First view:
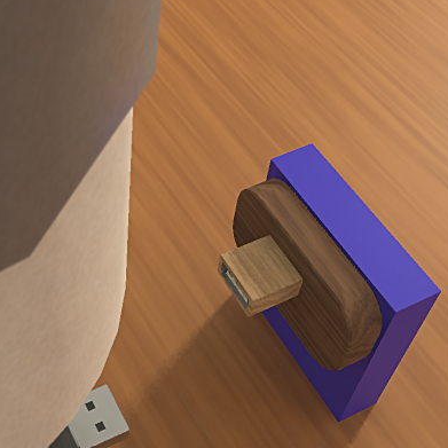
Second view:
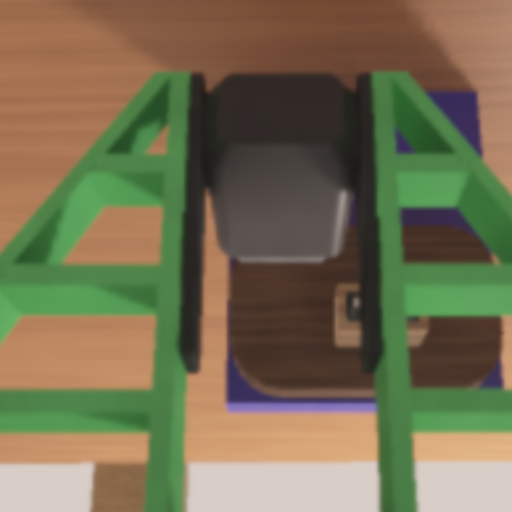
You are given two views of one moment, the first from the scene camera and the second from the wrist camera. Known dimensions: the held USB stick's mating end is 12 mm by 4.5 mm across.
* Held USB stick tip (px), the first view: [118, 410]
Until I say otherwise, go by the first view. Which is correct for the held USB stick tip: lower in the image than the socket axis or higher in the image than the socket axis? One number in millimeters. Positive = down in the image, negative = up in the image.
15
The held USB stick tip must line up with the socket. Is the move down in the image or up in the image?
Up
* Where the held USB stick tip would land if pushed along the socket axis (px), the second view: [282, 308]
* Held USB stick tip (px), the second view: [280, 244]
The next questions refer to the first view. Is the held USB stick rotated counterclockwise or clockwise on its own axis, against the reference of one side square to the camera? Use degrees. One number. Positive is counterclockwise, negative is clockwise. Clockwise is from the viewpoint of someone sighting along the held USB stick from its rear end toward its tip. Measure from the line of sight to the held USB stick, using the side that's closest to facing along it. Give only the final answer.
22
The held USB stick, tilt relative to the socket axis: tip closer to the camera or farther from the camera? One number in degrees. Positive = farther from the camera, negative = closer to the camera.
0
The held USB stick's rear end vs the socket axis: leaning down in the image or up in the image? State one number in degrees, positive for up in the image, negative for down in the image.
0
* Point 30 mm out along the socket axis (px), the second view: [396, 262]
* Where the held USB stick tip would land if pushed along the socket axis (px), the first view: [272, 340]
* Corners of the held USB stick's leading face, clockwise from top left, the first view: [106, 383], [130, 429], [129, 437], [106, 392]
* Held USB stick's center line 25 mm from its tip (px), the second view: [280, 190]
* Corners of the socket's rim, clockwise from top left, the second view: [345, 291], [418, 291], [420, 321], [346, 321]
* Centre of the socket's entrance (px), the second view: [382, 306]
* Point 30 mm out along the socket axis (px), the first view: [127, 331]
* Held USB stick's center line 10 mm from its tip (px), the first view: [77, 428]
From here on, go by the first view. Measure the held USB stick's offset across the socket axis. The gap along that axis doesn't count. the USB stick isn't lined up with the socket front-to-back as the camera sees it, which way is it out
forward, toward the camera
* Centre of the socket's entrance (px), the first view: [234, 285]
